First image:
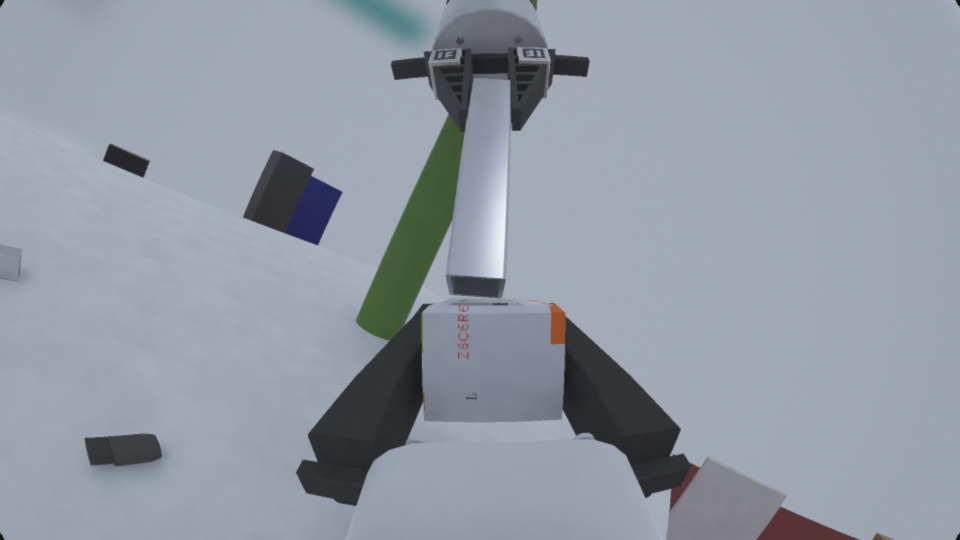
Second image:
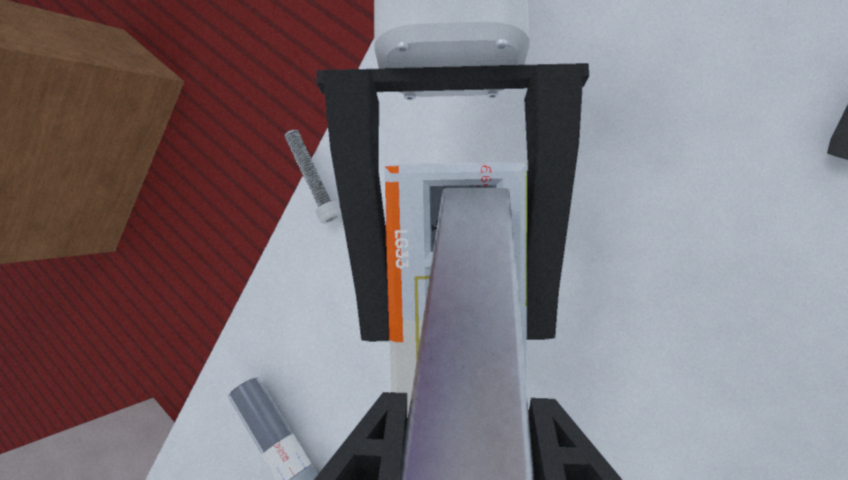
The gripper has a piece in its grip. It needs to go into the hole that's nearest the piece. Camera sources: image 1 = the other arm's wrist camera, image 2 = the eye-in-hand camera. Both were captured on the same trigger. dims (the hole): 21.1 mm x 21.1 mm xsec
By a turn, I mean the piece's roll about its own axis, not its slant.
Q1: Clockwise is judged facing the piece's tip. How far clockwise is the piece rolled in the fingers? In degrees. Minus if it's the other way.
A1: +3

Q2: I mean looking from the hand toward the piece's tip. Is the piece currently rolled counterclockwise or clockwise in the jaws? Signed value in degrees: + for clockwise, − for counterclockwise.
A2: -3
